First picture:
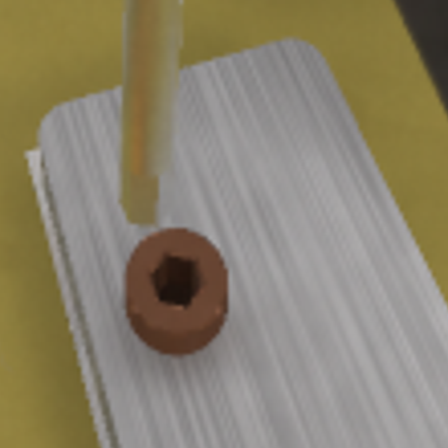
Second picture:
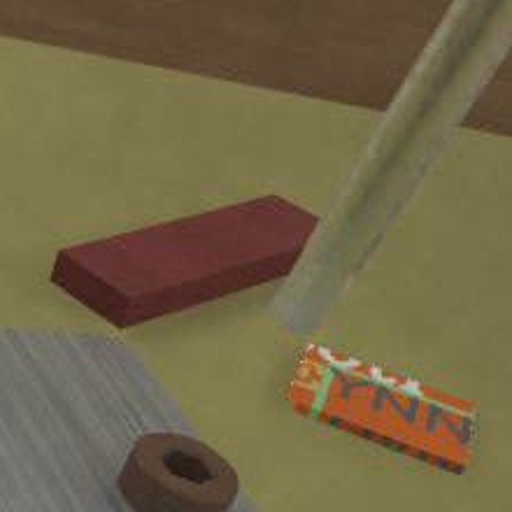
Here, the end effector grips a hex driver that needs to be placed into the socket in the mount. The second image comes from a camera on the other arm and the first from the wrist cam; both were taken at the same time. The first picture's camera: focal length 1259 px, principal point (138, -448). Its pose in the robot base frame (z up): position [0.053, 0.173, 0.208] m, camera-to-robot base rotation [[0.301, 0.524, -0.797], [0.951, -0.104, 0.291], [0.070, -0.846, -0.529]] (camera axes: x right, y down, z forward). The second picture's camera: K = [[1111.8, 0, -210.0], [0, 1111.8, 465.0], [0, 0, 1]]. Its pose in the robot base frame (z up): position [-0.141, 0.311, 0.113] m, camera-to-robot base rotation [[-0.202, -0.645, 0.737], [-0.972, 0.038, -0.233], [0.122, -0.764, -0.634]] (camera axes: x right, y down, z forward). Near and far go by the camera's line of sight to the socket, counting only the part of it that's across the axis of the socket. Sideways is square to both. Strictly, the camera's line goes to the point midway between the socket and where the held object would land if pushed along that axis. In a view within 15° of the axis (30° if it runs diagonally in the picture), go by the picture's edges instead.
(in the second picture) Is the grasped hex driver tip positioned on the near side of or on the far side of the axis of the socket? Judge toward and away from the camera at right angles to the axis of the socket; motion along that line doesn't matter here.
Far side
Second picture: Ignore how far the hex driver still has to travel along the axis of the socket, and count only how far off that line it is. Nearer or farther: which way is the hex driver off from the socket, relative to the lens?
Farther
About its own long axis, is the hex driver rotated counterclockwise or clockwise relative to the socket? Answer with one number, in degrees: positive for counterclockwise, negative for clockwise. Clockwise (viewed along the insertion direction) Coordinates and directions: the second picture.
6
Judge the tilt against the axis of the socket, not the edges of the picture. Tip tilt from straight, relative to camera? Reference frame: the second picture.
9° away from the camera.
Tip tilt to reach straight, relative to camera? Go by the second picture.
9° toward the camera.
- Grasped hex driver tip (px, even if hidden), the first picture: (145, 207)
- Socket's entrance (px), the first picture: (176, 278)
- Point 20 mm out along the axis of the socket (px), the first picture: (177, 203)
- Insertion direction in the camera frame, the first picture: [0.01, 0.83, 0.55]
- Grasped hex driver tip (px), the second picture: (293, 318)
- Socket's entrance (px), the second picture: (187, 464)
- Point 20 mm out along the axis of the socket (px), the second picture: (252, 346)
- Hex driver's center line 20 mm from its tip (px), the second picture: (377, 188)
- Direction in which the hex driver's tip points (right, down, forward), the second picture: [-0.15, 0.66, 0.73]
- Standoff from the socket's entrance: 0.024 m
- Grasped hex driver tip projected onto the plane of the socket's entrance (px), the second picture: (213, 460)
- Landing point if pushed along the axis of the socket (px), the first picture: (146, 297)
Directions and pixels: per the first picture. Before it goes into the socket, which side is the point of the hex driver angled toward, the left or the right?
It's angled toward the left.
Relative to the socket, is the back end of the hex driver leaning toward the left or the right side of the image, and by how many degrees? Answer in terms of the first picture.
Toward the right side, 2 degrees
